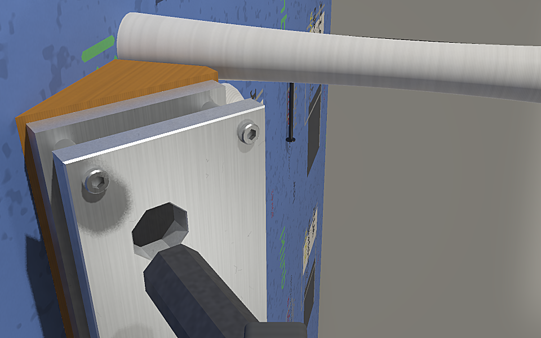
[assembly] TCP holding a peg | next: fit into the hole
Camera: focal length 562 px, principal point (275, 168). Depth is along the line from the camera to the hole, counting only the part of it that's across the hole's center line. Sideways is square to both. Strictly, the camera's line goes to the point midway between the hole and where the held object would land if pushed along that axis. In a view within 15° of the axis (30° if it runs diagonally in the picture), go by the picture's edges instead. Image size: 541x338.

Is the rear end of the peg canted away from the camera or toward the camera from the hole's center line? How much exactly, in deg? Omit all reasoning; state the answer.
0.2 degrees toward
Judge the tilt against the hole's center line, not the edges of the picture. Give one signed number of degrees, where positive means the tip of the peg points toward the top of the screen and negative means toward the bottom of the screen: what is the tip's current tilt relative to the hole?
4.2
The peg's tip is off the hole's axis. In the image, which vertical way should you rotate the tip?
Down
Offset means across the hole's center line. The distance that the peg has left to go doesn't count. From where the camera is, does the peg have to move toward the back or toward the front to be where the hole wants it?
back
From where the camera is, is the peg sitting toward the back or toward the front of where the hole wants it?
front
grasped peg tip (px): (171, 270)
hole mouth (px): (161, 232)
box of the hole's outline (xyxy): [132, 204, 187, 259]
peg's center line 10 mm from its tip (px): (193, 298)
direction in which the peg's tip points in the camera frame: [-0.56, -0.42, 0.72]
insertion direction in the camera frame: [-0.61, -0.37, 0.70]
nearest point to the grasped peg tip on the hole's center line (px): (193, 262)
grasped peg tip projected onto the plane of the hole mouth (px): (140, 238)
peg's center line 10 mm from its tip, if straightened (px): (196, 295)
